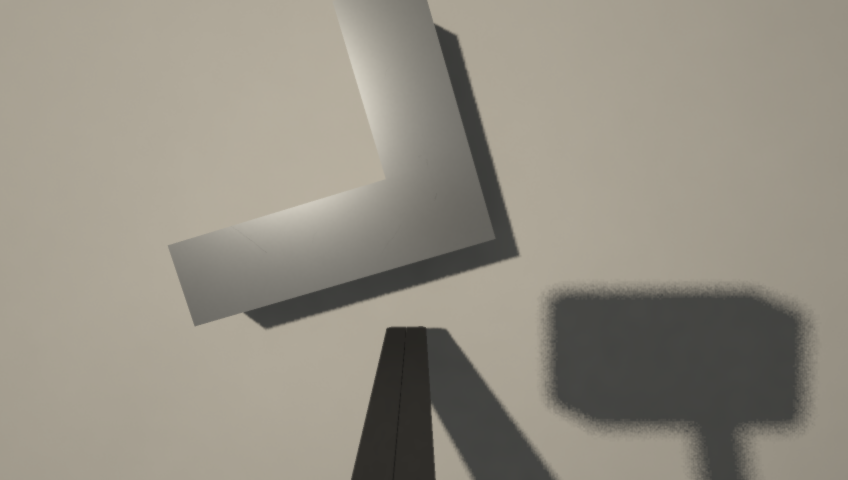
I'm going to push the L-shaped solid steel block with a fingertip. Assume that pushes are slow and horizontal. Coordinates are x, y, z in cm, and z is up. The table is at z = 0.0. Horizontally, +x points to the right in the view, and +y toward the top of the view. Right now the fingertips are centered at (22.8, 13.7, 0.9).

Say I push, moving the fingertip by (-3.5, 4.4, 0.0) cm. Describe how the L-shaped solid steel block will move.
It slides, and turns clockwise by about 30° (seen from above).
